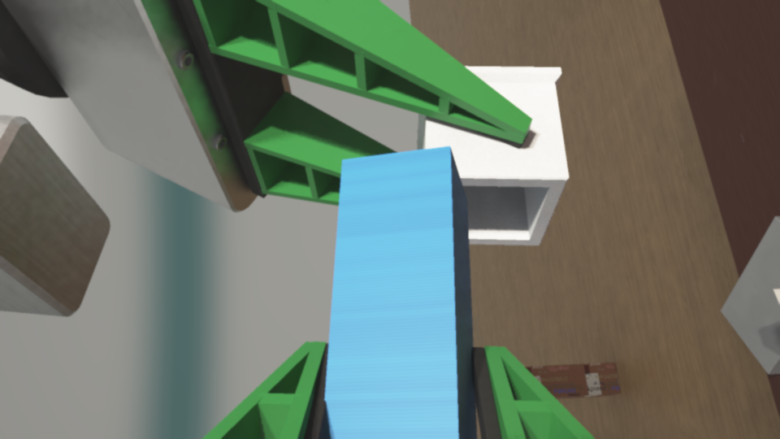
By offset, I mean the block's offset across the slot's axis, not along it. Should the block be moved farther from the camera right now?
Yes

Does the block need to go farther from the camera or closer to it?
Farther from the camera, by 26.9 mm.

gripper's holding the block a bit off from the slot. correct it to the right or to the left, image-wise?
to the right

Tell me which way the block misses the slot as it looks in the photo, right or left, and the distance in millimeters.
Left, 17.8 millimeters

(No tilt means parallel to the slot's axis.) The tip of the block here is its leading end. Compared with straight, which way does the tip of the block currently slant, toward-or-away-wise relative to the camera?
Toward the camera

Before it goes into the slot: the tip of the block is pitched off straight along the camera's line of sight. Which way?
Toward the lens

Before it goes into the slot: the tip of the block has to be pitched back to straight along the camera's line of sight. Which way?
Away from the lens

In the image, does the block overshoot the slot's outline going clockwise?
No.

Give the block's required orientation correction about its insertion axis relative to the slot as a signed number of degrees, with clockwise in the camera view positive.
14.1°

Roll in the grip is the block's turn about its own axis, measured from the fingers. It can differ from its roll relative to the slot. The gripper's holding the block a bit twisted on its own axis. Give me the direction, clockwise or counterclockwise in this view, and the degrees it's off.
Counterclockwise, 14.1°
